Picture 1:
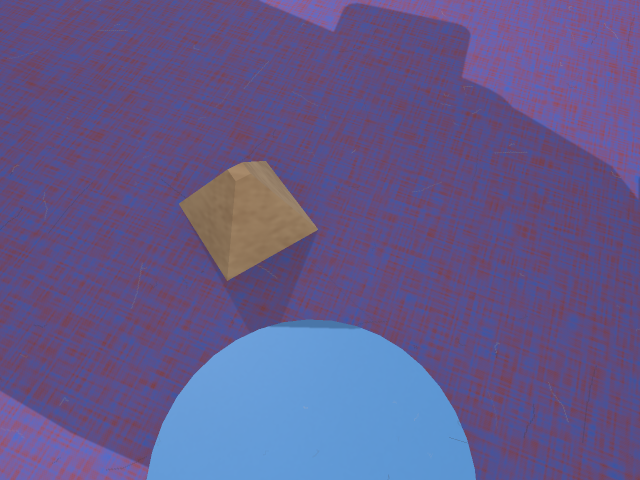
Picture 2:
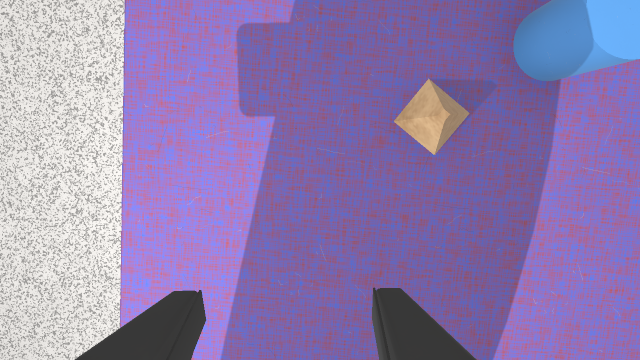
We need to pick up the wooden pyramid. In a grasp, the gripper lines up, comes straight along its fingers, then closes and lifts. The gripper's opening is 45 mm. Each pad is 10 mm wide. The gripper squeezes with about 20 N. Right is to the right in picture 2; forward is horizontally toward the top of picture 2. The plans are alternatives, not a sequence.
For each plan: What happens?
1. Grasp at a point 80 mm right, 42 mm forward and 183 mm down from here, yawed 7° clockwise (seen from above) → It slips out of the fingers as they lift.
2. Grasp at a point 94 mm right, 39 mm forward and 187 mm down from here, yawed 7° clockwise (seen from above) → It slips out of the fingers as they lift.
